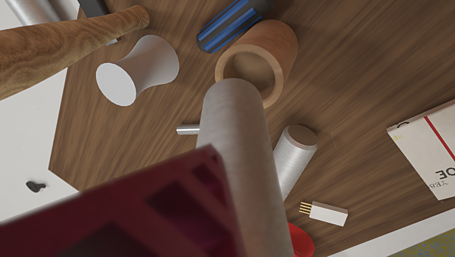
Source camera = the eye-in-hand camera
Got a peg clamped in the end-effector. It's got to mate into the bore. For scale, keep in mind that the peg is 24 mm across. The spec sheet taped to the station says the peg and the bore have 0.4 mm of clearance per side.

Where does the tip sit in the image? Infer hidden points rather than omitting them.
[232, 102]
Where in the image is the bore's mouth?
[247, 79]
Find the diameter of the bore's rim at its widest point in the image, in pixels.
54 px
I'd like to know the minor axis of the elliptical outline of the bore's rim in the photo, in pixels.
49 px
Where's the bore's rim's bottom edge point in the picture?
[246, 103]
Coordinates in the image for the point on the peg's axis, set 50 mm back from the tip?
[234, 197]
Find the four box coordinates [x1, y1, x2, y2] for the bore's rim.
[222, 52, 274, 104]
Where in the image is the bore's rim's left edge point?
[222, 76]
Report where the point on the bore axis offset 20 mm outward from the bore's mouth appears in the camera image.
[233, 99]
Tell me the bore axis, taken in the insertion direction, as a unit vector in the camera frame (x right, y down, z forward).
[0.33, -0.53, 0.78]
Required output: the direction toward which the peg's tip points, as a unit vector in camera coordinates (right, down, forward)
[0.01, -0.57, 0.82]
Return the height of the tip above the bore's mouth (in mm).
16.6 mm
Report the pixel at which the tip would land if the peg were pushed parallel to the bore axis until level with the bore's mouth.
[244, 86]
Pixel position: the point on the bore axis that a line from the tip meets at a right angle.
[236, 95]
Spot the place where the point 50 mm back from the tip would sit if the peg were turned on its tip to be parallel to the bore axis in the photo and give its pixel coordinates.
[173, 187]
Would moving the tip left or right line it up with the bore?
Right
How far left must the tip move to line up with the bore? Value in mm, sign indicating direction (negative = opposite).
-1.6
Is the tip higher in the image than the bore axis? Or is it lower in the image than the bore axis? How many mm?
Lower, 3.5 mm
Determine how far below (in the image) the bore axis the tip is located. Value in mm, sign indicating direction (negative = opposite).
3.5
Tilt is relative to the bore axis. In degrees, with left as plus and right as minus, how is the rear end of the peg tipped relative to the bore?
-19.1°
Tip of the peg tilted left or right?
Left
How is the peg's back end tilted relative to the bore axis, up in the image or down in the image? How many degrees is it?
Down, 0.5°
